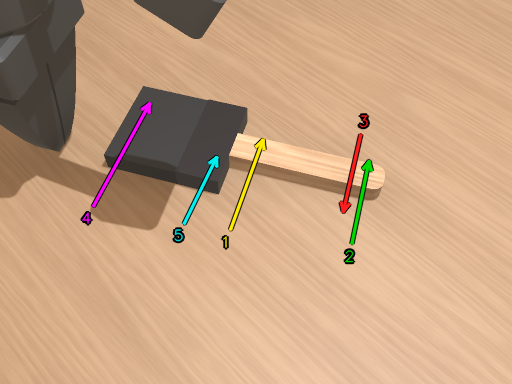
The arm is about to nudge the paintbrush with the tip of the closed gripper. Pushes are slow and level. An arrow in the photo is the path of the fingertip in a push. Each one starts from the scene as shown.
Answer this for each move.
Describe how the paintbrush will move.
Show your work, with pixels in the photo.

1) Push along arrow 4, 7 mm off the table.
Center of mass: [220, 146]
Path: [93, 205] to [149, 104]
Looking along the push, its line passes 55 mm left of the center of mass.
Pushing on the left turns it clockwise.
Answer: It slides, and turns clockwise by about 35° (seen from above).

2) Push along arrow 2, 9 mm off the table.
Center of mass: [220, 146]
Path: [352, 243] to [368, 161]
Looking along the push, its line passes 89 mm right of the center of mass.
Pushing on the right turns it counterclockwise.
Answer: It slides, and turns counterclockwise by about 15° (seen from above).

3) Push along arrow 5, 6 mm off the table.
Center of mass: [220, 146]
Path: [184, 223] to [216, 157]
Looking along the push, its line passes 1 mm right of the center of mass.
That leaves almost no lever to turn it.
Answer: It slides along with almost no turn.
